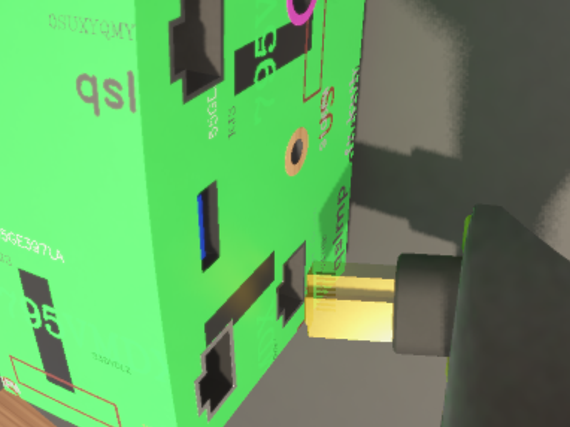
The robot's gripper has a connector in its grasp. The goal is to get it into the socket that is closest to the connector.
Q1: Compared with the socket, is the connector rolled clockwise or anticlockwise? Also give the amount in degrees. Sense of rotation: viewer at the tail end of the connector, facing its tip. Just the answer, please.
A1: Clockwise, 13 degrees
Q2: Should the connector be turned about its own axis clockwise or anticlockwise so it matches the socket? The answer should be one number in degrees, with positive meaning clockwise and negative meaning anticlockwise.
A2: -13
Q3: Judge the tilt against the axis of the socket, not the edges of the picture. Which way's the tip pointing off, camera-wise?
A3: Toward the camera.
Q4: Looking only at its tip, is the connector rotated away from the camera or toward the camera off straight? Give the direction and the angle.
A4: Toward the camera, 10°
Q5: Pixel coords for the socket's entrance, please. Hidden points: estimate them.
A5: (293, 284)
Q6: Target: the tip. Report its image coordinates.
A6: (310, 298)
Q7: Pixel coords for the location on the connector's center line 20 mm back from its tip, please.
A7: (424, 305)
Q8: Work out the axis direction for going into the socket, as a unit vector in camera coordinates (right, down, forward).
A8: [-0.93, -0.28, 0.22]
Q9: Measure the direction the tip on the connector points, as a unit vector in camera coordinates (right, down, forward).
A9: [-1.00, -0.06, 0.04]
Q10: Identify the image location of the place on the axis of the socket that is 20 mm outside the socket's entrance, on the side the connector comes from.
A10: (400, 317)
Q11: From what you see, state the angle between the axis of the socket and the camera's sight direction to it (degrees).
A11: 69 degrees
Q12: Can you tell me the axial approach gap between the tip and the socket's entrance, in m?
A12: 0.0036 m
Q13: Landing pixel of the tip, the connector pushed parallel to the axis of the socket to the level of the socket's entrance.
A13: (291, 292)
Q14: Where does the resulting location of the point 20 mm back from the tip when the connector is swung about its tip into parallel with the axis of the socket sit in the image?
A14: (417, 332)
